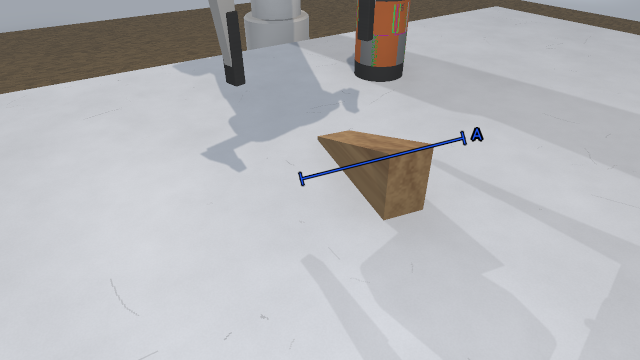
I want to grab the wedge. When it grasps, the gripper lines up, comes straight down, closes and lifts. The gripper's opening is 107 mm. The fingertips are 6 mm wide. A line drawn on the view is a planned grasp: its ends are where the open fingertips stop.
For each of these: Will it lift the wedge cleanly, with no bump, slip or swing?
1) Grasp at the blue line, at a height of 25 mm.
Yes
